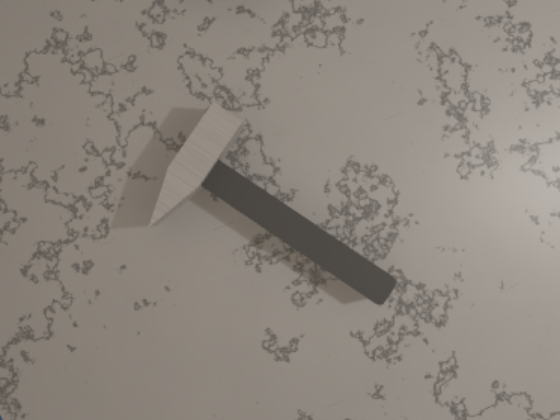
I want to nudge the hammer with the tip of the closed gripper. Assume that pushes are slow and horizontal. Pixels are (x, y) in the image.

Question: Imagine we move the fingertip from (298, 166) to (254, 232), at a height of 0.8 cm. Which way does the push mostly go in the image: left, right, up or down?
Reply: down

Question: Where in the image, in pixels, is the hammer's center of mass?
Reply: (208, 166)

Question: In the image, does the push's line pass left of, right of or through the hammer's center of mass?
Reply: Right of it

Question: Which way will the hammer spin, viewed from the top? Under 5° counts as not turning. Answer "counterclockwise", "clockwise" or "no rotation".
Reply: clockwise
